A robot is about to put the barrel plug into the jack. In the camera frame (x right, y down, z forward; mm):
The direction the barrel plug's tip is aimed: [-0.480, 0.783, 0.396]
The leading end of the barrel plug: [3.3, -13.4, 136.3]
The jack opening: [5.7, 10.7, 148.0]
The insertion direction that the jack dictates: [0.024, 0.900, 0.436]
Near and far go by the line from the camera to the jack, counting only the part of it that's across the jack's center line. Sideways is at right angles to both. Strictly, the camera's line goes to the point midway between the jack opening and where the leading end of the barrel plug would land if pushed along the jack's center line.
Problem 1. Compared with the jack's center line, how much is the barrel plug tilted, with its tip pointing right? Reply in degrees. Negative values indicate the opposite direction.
-30
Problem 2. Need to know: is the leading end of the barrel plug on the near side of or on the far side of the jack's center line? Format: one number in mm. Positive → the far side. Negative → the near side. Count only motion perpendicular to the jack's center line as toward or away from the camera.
0.0
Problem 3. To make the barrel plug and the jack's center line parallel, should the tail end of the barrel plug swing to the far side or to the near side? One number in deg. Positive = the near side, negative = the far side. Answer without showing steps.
0
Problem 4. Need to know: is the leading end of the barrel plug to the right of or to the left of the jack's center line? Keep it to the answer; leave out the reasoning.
Left
